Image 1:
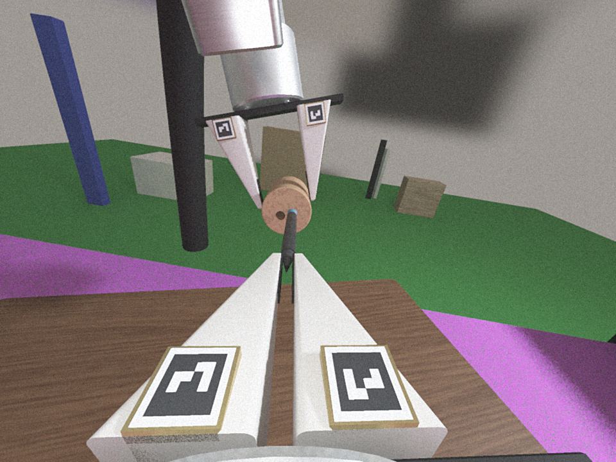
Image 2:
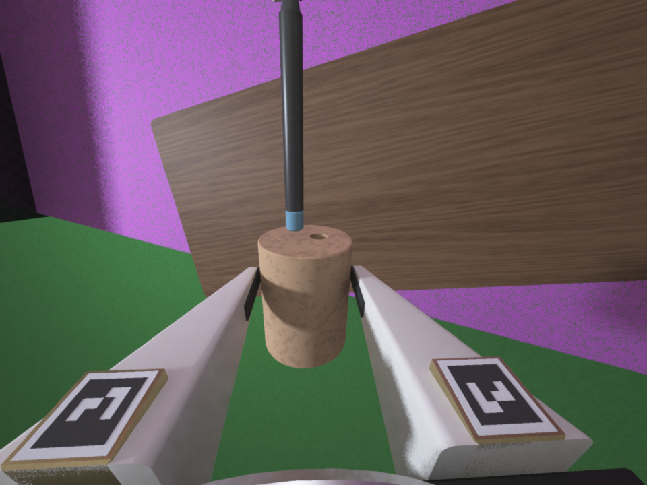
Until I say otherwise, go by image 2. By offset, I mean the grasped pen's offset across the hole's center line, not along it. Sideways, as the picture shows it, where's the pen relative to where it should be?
Too far left
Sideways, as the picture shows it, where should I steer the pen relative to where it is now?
Further right
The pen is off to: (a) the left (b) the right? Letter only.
a
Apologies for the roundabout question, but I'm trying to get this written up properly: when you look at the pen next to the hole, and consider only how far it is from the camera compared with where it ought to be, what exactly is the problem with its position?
It's too close to the camera
